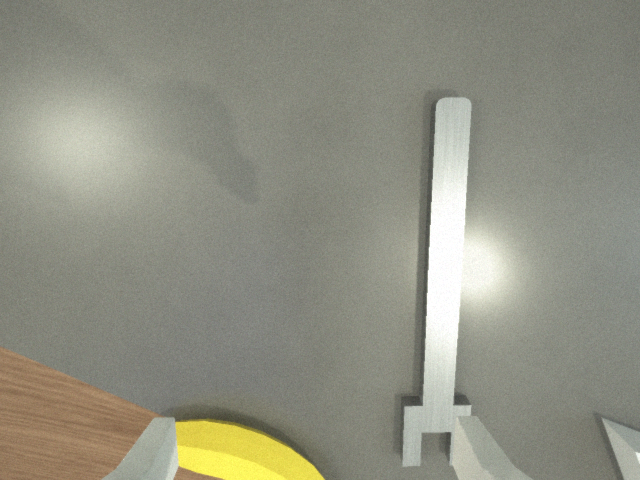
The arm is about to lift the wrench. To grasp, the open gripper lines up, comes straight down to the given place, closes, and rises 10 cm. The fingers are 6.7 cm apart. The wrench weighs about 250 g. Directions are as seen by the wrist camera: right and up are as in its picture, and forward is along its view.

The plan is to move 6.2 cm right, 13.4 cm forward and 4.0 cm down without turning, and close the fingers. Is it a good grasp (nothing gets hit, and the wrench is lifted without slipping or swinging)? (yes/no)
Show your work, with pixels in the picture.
Open fingertips: (372, 407) and (498, 406)
Their height above the table: 0.5 cm
Way in: clear.
The fingers overlap it by 0.4 cm from their tips.
Width at the pads: 3.4 cm
Once gripped, the pads press on it head-on.
Weight: about 250 g
Center of mass: (440, 312), 5.3 cm horizontally from the middle of where it's gripped
The pads can hold that.
Answer: yes
